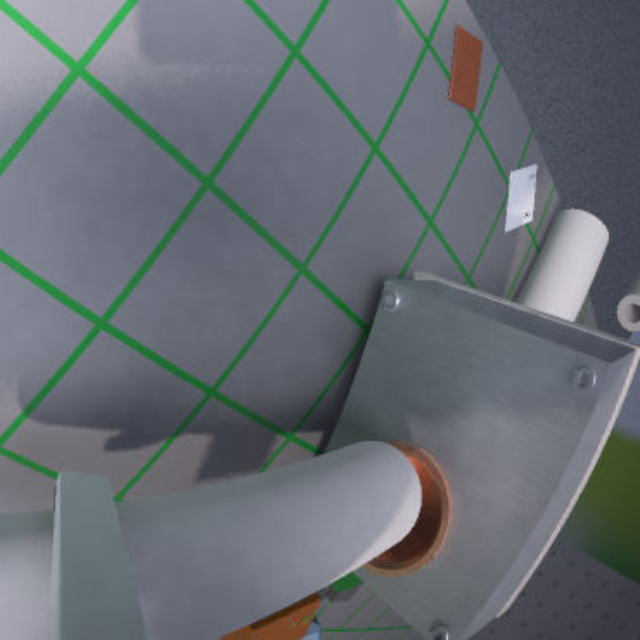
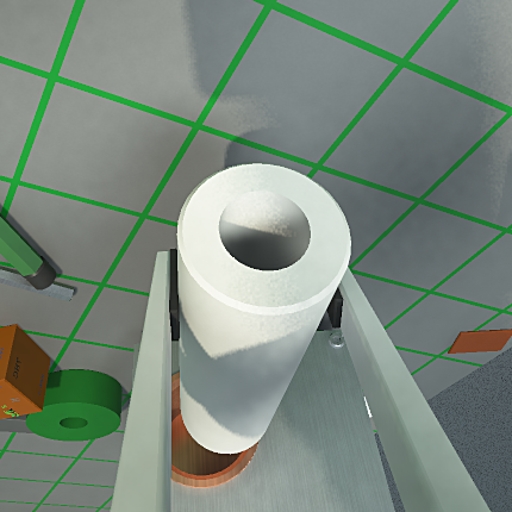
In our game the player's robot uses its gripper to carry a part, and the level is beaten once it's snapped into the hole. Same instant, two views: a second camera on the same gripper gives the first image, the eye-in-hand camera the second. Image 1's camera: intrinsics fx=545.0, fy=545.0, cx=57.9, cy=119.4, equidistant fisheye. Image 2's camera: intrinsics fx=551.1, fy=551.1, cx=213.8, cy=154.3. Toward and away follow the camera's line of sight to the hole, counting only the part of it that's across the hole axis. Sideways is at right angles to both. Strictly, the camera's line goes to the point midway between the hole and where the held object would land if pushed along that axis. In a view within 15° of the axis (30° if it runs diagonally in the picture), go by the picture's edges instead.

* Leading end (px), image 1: (368, 496)
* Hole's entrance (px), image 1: (388, 510)
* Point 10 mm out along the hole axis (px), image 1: (368, 518)
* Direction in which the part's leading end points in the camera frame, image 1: [0.88, 0.23, 0.41]
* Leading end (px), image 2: (226, 402)
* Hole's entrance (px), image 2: (202, 422)
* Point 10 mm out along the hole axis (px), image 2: (201, 411)
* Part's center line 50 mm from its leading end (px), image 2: (236, 357)
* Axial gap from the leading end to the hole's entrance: 15 mm
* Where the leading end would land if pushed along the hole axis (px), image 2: (226, 419)
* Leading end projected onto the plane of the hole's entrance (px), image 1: (400, 486)

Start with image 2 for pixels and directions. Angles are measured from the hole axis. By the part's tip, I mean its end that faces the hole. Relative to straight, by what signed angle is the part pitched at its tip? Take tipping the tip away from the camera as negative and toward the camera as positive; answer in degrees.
-9°

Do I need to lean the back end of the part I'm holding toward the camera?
No.

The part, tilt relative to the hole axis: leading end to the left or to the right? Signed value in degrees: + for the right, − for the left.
-3

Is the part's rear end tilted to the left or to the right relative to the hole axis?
Right

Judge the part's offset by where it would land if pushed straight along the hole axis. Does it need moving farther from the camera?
No.

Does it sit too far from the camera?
Yes.
